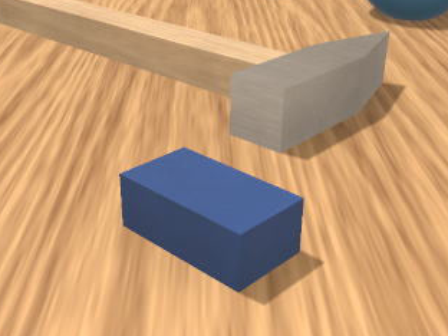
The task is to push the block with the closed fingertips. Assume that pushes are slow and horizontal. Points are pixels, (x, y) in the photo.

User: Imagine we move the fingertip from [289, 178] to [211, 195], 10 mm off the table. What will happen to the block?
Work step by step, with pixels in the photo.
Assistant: In the photo, it goes mostly left.
The center of mass is at [208, 212].
The push's line passes above the center of mass.
Pushing left, above the center of mass, turns it counterclockwise.
Answer: It slides, and turns counterclockwise by about 10° (seen from above).
